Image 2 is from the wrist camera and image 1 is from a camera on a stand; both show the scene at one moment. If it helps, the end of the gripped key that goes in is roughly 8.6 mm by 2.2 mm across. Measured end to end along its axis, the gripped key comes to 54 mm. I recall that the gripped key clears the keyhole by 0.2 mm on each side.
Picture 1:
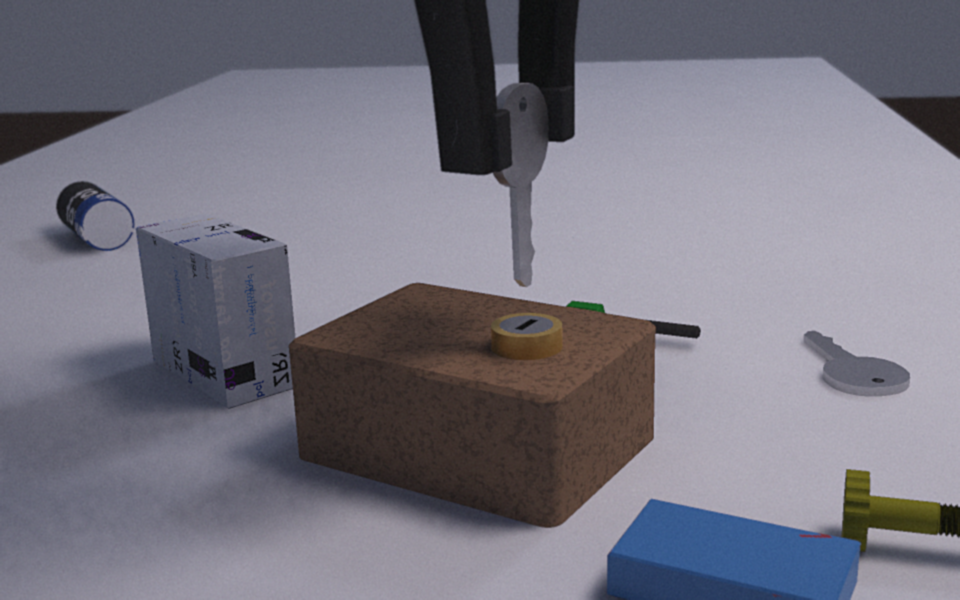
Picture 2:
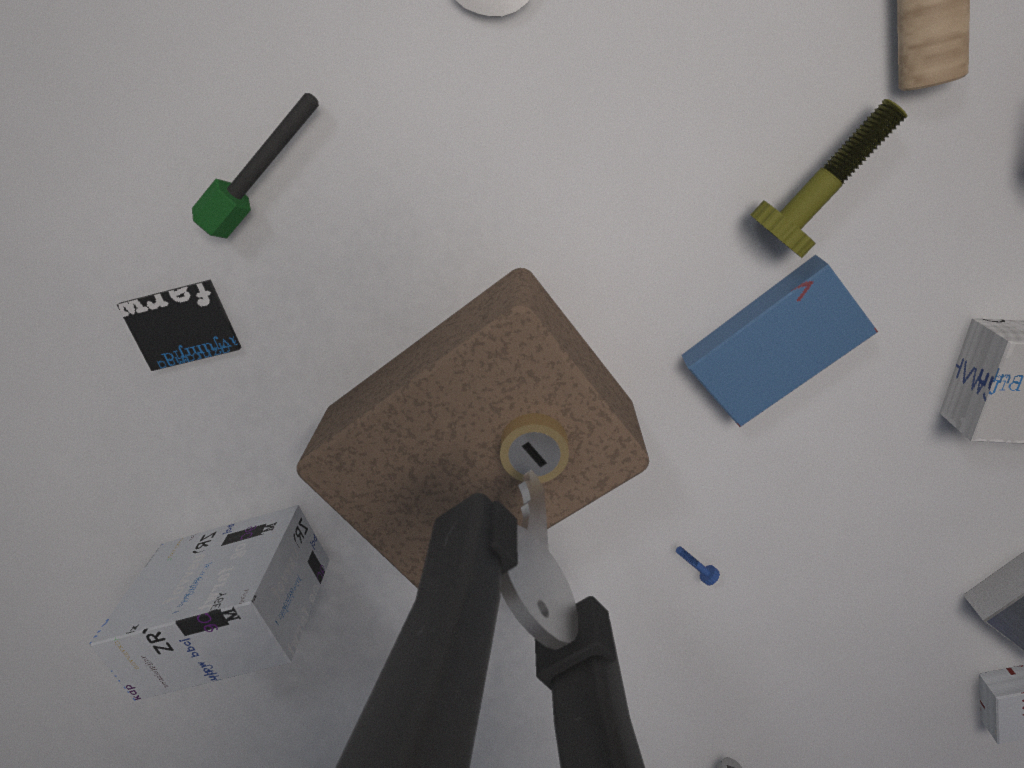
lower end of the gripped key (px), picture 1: [525, 285]
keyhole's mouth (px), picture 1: [526, 324]
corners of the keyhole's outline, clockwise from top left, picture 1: [514, 329], [530, 319], [538, 320], [522, 330]
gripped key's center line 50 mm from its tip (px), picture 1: [517, 99]
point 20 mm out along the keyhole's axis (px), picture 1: [524, 253]
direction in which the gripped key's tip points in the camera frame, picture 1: [0.06, 0.94, 0.35]
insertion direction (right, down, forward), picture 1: [0.04, 0.95, 0.32]
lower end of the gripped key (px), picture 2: [530, 474]
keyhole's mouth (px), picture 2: [534, 454]
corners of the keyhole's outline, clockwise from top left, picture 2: [521, 446], [528, 441], [547, 463], [540, 467]
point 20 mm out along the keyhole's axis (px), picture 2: [535, 496]
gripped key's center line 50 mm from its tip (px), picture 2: [537, 616]
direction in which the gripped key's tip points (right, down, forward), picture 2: [0.00, -0.46, 0.89]
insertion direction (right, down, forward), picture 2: [0.02, -0.43, 0.90]
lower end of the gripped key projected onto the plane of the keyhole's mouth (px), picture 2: [530, 453]
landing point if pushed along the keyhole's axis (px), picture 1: [526, 323]
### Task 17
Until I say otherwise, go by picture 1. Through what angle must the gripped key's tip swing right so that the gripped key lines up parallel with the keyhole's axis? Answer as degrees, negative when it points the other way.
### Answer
-1.1
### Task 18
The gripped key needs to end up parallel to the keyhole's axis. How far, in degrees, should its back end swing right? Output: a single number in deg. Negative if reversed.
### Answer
1.1
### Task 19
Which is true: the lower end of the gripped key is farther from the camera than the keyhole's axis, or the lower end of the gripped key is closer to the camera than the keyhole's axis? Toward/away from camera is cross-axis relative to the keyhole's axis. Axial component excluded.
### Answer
farther
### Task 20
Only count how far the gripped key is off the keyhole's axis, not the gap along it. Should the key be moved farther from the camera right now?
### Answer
No
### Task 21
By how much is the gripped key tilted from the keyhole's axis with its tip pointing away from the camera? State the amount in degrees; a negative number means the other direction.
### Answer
1.7
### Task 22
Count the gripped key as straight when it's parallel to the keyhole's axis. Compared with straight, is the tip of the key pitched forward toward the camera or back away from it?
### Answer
The tip is pitched back away from the camera.
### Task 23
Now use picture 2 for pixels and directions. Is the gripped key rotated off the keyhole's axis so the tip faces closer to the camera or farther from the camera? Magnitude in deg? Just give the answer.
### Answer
closer, 1.7 deg
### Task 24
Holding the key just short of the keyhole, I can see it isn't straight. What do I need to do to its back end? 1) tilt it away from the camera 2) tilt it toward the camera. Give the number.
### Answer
2
